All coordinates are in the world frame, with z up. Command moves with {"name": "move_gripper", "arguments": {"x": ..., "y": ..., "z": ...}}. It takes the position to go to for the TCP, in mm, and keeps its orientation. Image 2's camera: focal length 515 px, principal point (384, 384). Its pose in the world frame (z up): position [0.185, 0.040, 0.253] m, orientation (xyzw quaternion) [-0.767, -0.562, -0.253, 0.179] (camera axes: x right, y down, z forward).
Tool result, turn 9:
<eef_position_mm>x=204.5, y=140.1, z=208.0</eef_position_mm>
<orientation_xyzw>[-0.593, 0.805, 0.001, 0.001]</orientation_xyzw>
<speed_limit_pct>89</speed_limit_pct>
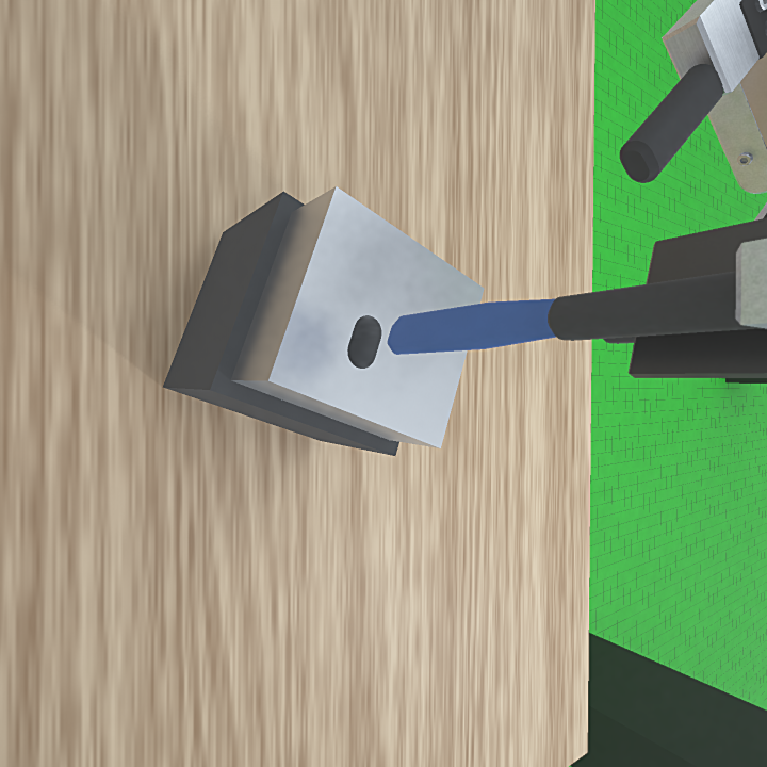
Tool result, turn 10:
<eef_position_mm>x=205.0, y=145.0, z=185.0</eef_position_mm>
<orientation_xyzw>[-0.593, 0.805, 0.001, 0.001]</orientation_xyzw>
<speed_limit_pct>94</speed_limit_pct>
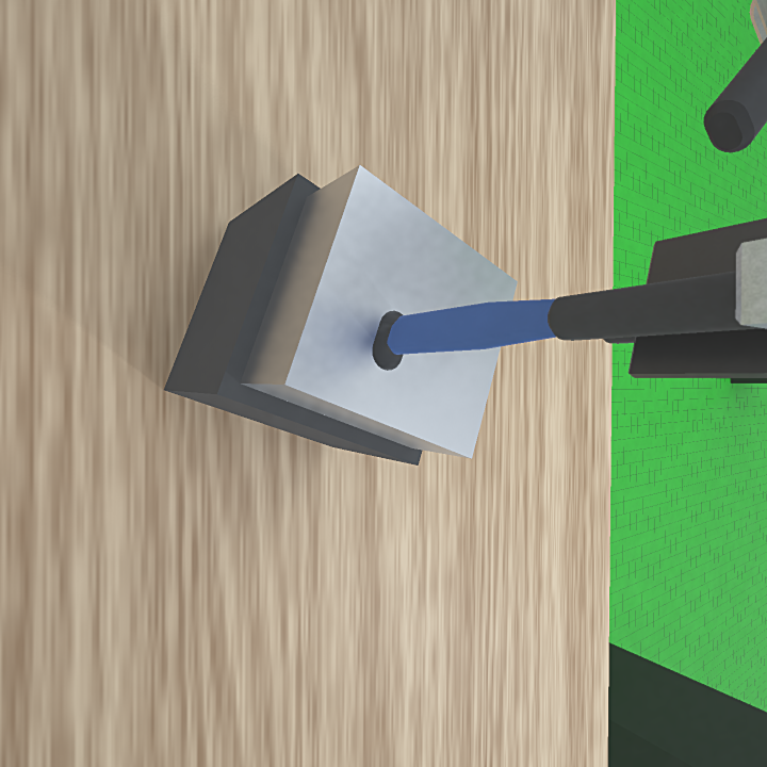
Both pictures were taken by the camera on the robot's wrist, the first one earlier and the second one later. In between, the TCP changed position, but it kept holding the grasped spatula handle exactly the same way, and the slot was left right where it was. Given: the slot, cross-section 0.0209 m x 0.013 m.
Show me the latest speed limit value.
94%
